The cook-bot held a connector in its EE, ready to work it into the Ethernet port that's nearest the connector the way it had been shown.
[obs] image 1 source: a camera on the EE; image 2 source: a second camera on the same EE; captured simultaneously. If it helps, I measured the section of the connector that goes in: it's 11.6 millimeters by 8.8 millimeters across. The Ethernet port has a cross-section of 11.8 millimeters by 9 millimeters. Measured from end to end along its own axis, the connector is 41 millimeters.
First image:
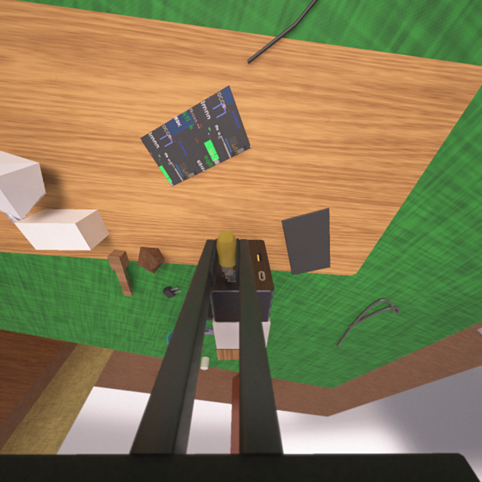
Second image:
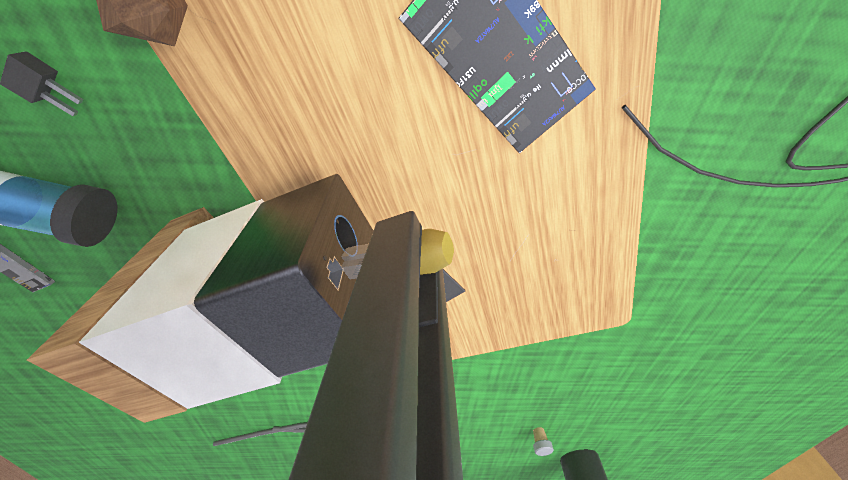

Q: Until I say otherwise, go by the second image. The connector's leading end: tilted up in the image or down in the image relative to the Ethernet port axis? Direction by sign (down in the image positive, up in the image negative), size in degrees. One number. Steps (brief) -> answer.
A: Leading end at (350, 262)
30 mm back along its center line: (419, 252)
If it were straight, that would be at (421, 238)
The difference has a component of 12.0 px down in the image
At about 2.74 px/mm, that's 12.0 / 2.74 = 4.4 mm
Its rear end leans asin(4.4 / 30) = 8° that way, so its leading end points up in the image
=> -8
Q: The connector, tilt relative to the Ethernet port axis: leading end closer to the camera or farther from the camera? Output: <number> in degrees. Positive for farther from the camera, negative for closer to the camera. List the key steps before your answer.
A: If it were straight, the connector would be seen about 65° from end-on
It's seen about 53° from end-on
Its rear end leans 65 - 53 = 12° closer to the camera, so its leading end points farther from the camera
=> 12
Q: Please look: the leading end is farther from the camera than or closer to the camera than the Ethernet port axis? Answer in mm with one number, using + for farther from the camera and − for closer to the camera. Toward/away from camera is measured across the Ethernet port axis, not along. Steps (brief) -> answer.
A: The second image: leading end at (350, 262), Ethernet port at (336, 273)
The first image: leading end at (229, 269), Ethernet port at (232, 275)
Let g be the gap along the axis, d the offset away from the second image's camera, and s the offset downward in the second image
s ≈ -2.1 mm
In the second image it looks 6.4 mm out along the axis: 0.89 g + 0.46 d = 6.4
In the first image it looks -2.8 mm across the axis (right is positive): 0.62 d + 0.78 s = -2.8
Solving: g = 8.2 mm, d = -1.9 mm
=> -1.9
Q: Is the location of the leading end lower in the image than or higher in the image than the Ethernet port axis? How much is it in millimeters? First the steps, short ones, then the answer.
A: Leading end at (350, 262), Ethernet port at (336, 273)
Gap along the axis ≈ 8.2 mm
Pushed straight in, it lands at (332, 268)
Its miss has a component of 5.2 px up in the image
Scale that way ≈ 2.52 px/mm
Offset = 5.2 / 2.52 = 2.1 mm
=> higher, 2.1 mm
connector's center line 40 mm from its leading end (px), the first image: (225, 237)
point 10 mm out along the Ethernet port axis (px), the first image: (232, 267)
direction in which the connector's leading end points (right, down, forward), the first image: [0.01, 0.65, 0.76]
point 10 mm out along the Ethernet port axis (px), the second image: (358, 265)
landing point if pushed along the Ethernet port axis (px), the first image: (229, 276)
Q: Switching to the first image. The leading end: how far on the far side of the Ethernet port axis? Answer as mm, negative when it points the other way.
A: -0.2
